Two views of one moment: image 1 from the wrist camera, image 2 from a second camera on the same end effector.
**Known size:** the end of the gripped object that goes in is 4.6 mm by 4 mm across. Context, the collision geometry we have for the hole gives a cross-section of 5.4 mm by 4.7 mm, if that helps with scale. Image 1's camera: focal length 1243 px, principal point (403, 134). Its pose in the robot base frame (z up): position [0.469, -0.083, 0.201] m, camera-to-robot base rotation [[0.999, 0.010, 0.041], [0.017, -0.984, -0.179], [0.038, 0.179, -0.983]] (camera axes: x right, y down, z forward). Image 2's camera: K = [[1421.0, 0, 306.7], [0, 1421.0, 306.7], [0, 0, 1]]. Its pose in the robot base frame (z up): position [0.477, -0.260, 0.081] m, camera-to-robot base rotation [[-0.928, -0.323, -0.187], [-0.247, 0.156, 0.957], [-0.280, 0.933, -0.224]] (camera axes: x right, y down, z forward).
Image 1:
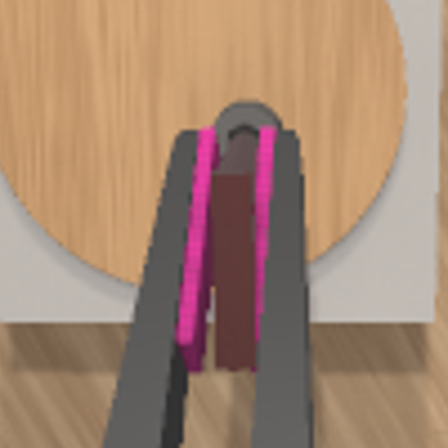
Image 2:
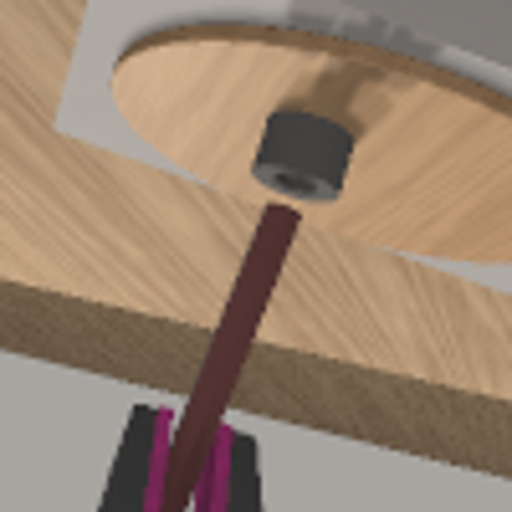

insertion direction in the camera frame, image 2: [0.28, -0.93, 0.22]
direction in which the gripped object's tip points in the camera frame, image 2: [0.36, -0.92, 0.14]
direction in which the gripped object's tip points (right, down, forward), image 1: [-0.10, -0.09, 0.99]
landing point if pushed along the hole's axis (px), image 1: (246, 143)
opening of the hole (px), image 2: (294, 184)
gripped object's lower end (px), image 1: (245, 147)
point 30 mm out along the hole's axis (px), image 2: (213, 449)
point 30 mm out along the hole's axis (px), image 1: (221, 193)
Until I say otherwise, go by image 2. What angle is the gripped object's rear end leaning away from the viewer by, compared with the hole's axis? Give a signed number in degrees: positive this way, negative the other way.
5
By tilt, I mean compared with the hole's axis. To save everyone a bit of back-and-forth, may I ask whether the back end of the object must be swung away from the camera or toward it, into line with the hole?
Toward
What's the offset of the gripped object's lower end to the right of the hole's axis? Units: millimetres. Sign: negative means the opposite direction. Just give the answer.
0
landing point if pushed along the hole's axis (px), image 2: (292, 183)
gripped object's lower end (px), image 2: (284, 208)
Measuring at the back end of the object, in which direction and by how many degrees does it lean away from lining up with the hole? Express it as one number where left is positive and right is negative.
+4°
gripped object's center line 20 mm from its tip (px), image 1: (240, 164)
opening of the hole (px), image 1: (244, 143)
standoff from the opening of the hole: 3 mm
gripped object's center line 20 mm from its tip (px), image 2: (216, 380)
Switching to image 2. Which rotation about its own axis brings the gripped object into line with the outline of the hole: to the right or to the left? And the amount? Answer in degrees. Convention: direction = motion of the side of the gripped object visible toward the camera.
Hard to tell from this view: somewhere between 24° left and 8° right. A closer look or another angle would help.
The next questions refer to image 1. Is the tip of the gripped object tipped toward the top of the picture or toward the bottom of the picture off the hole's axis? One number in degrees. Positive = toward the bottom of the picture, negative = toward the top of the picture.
5
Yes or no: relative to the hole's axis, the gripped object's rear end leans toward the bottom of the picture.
no
